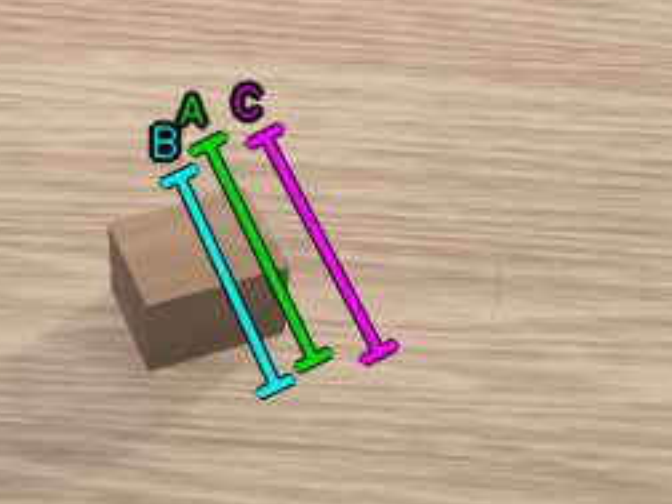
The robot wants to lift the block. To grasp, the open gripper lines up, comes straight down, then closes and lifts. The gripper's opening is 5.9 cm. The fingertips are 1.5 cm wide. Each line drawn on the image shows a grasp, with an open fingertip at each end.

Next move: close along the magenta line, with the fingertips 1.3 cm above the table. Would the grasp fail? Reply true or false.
true
